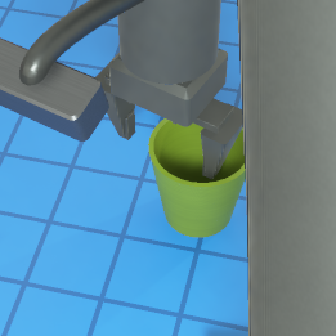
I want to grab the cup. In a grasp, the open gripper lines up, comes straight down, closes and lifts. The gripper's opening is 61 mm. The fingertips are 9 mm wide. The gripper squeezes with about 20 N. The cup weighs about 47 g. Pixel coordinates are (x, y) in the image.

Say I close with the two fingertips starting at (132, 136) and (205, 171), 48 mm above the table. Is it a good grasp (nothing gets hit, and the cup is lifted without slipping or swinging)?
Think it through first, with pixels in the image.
Way in: clear.
The fingers overlap it by 22 mm from their tips.
Width at the pads: 7 mm
Once gripped, the pads press on it about 10° from head-on.
Weight: about 47 g
Center of mass: (199, 181), 32 mm horizontally from the middle of where it's gripped
The pads can hold that.
Answer: Yes
